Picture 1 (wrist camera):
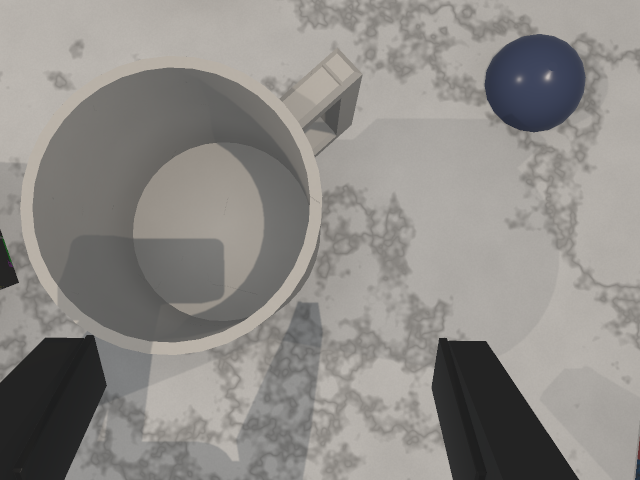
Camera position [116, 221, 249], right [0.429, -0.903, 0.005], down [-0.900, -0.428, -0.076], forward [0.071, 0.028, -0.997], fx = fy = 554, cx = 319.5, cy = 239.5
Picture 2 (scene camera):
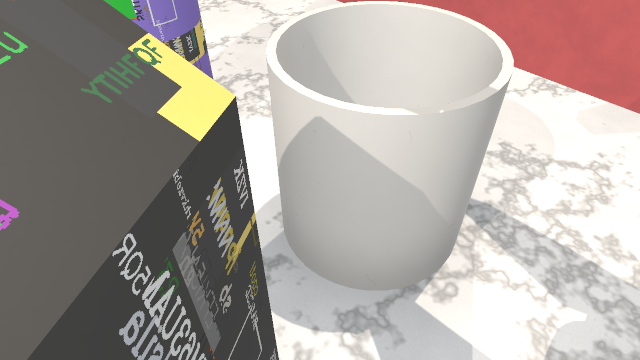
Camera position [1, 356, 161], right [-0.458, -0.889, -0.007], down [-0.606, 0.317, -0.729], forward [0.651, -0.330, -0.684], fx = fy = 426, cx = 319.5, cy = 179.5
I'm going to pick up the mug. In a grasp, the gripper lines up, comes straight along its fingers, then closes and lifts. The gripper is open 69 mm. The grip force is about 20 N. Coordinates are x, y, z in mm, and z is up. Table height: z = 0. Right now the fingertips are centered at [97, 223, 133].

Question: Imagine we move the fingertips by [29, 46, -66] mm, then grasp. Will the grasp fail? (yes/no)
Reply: yes
